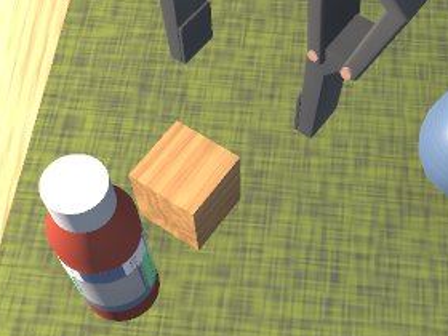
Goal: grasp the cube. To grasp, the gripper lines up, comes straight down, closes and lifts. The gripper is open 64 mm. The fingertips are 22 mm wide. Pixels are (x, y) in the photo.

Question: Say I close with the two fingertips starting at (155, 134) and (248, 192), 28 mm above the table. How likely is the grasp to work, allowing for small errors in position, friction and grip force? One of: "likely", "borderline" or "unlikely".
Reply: likely
